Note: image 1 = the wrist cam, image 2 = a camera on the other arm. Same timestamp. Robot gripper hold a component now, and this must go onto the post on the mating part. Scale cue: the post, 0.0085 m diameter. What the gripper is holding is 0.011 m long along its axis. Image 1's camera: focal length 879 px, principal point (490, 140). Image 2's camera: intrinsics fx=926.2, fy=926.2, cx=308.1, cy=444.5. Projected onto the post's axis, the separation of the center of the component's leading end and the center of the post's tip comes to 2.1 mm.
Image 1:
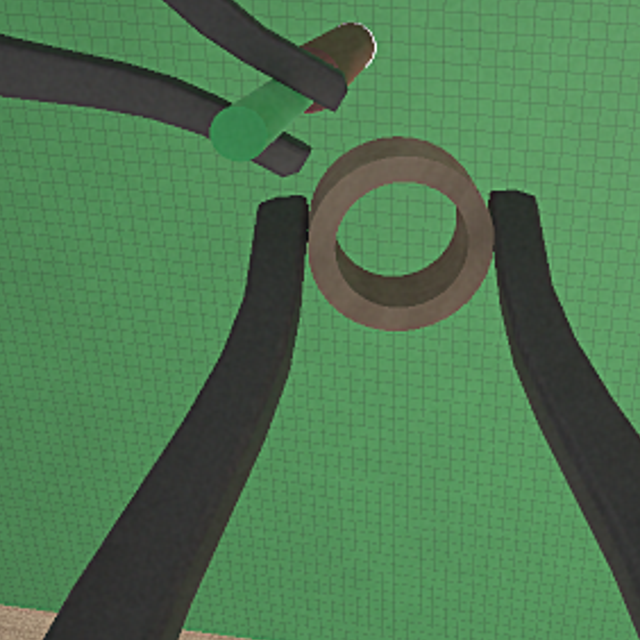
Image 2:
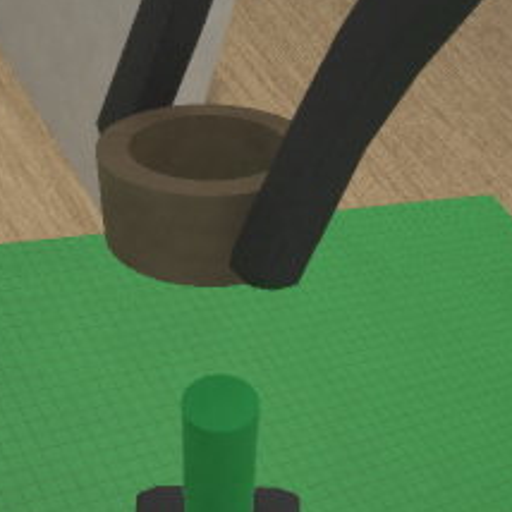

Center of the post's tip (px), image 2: (220, 402)
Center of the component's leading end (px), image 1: (395, 218)
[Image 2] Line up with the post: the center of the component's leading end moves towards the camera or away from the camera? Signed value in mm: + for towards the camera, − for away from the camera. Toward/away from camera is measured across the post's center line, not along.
26.4
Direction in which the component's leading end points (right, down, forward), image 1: [-0.19, -0.25, 0.95]
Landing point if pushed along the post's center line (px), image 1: (396, 214)
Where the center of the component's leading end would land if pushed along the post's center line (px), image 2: (211, 247)
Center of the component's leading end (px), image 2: (211, 233)
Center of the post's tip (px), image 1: (238, 134)
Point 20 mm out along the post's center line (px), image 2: (223, 253)
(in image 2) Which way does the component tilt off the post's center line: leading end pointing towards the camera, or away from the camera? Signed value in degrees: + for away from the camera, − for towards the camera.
-9.1
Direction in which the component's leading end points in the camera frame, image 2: [-0.05, 0.76, 0.65]
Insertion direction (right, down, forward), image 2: [-0.09, 0.64, 0.76]
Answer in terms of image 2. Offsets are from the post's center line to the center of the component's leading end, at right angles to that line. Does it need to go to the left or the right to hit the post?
right
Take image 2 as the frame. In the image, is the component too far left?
Yes
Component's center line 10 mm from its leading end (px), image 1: (401, 242)
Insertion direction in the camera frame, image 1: [-0.04, -0.20, 0.98]
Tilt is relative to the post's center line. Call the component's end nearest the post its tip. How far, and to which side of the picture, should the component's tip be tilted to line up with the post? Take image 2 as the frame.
1.8° to the left
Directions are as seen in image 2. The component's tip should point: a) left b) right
a
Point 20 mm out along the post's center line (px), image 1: (200, 164)
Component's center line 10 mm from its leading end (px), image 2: (209, 156)
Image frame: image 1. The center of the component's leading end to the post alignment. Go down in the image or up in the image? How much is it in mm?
12.7 mm up
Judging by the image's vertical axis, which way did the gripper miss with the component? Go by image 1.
Down
